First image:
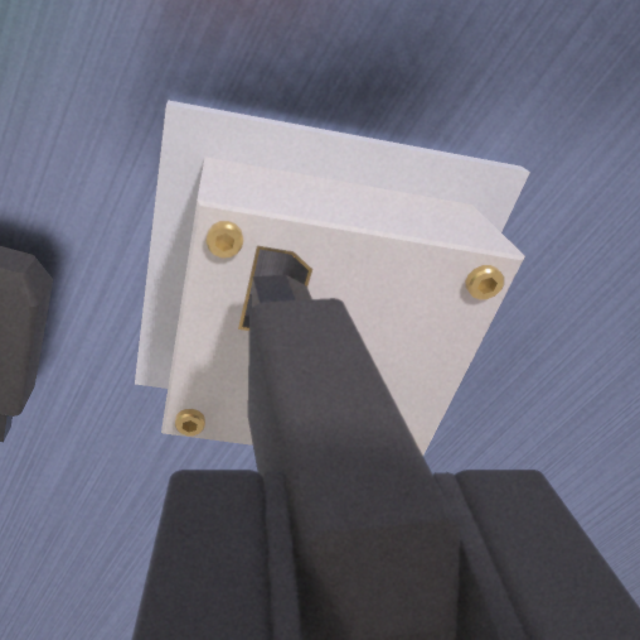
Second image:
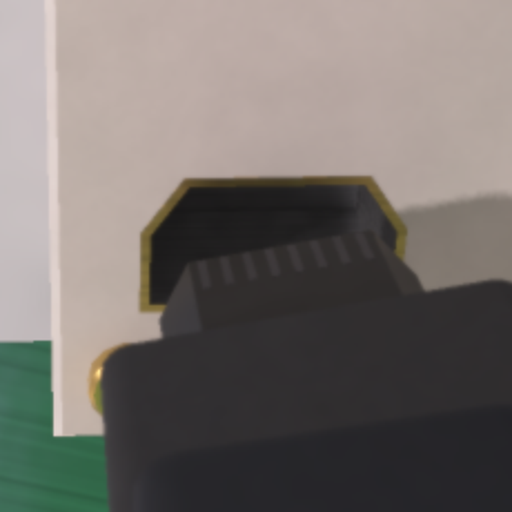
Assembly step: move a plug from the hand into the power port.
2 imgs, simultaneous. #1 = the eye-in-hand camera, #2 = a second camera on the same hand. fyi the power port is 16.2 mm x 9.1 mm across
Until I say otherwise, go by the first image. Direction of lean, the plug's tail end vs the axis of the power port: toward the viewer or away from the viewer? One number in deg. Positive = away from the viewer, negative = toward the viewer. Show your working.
Tip at [278, 315]
30 mm back along its center line: [324, 463]
If it were straight, that would be at [295, 460]
The difference has a component of 7.2 px away from the viewer
At about 5.96 px/mm, that's 7.2 / 5.96 = 1.2 mm
Its tail end leans asin(1.2 / 30) = 2° that way, so its tip points toward the viewer
Answer: 2

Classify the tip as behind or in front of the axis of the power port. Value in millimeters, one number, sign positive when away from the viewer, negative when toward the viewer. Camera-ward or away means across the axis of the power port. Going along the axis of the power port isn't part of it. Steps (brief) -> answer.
The first image: tip at [278, 315], power port at [275, 293]
The second image: tip at [288, 307], power port at [273, 245]
Let g be the gap along the axis, d the offset away from the first image's camera, and s the offset to the right in the first image
s ≈ -0.1 mm
In the first image it looks 3.6 mm out along the axis: 0.53 g + 0.85 d = 3.6
In the second image it looks 0.0 mm across the axis (right is positive): 1.0 d - 0.06 s = 0.0
Solving: g = 6.8 mm, d = 0.0 mm
Answer: 0.0

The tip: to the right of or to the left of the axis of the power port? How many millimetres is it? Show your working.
Tip at [278, 315], power port at [275, 293]
Gap along the axis ≈ 6.9 mm
Pushed straight in, it lands at [275, 293]
Its miss has a component of 0.6 px to the left
Scale that way ≈ 5.67 px/mm
Offset = 0.6 / 5.67 = 0.1 mm
Answer: 0.1 mm left

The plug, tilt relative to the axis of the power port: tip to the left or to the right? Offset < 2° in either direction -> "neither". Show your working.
Tip at [278, 315]
30 mm back along its center line: [324, 463]
If it were straight, that would be at [295, 460]
The difference has a component of 28.7 px to the right
At about 8.63 px/mm, that's 28.7 / 8.63 = 3.3 mm
Its tail end leans asin(3.3 / 30) = 6° that way, so its tip points to the left
Answer: Left

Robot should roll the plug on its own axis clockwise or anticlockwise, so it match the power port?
clockwise

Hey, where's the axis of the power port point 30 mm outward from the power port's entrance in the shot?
[291, 417]

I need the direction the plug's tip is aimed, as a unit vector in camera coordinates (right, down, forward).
[-0.11, -0.51, 0.85]

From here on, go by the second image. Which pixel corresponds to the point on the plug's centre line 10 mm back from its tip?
[316, 394]

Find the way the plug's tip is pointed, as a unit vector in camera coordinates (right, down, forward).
[-0.01, -0.38, 0.93]

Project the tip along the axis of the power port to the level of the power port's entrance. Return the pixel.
[272, 246]

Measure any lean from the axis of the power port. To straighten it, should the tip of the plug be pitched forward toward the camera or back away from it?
The tip should be pitched forward toward the camera.

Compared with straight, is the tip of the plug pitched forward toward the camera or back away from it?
The tip is pitched back away from the camera.
